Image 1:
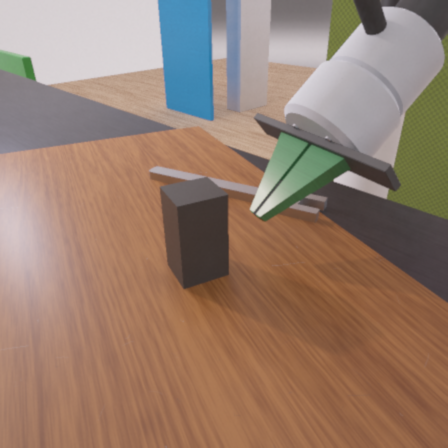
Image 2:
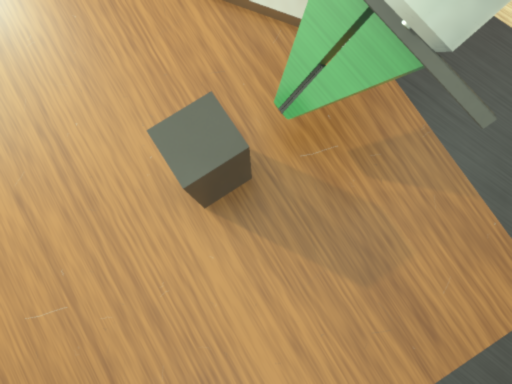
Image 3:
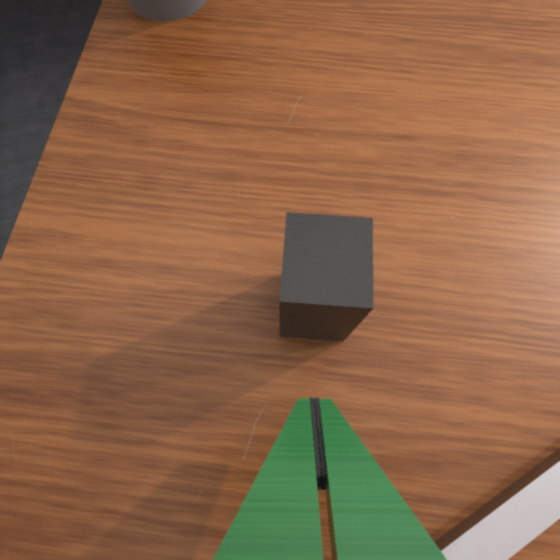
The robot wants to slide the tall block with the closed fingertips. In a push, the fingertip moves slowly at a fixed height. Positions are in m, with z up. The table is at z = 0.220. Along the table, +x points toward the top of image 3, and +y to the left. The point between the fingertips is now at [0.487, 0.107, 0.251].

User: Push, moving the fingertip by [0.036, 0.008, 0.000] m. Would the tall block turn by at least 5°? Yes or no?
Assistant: Yes
